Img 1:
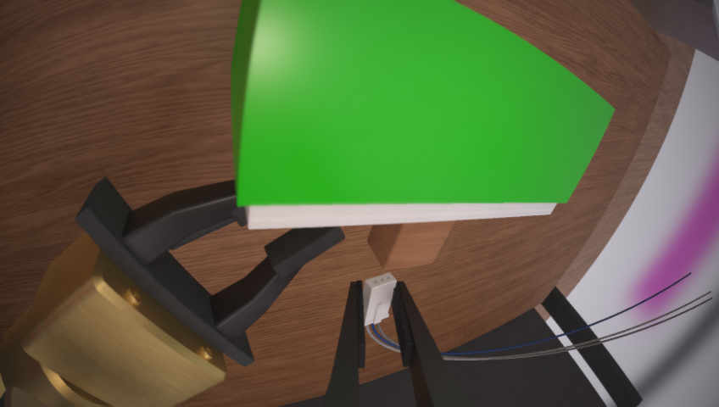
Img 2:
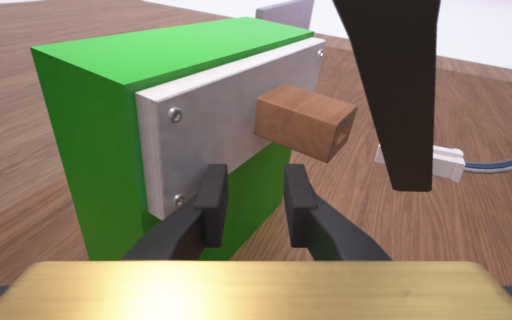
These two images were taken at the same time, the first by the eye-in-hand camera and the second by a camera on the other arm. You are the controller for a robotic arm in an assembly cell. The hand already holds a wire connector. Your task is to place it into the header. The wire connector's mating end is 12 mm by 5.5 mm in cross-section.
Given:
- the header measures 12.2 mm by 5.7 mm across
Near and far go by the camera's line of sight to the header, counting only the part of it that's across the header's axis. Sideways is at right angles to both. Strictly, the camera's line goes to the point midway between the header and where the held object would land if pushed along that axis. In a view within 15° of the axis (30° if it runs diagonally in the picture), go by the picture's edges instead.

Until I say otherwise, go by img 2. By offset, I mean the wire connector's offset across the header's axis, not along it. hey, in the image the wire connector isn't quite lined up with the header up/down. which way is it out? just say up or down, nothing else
down
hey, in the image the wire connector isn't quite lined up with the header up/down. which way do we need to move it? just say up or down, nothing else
up
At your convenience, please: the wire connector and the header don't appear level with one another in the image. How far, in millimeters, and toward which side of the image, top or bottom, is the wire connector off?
Toward the bottom, 1 mm
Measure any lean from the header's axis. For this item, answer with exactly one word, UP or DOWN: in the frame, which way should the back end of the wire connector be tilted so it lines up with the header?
DOWN
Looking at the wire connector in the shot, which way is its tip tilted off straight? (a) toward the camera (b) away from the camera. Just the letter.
a
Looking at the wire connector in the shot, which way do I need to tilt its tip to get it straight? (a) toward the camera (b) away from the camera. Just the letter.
b
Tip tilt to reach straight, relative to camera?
4° away from the camera.
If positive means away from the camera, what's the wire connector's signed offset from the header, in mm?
-4 mm
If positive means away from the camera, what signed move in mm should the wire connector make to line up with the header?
+4 mm
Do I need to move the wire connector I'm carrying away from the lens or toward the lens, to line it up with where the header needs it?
I need to move it away from the lens.
